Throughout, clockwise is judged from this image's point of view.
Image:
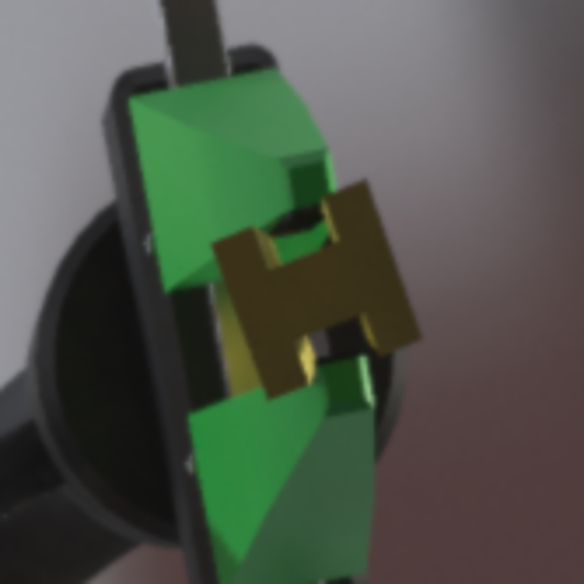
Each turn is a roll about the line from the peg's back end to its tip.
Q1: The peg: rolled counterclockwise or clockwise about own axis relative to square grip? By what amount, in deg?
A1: 10° counterclockwise

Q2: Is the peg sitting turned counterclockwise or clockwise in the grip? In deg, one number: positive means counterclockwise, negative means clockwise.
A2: 10
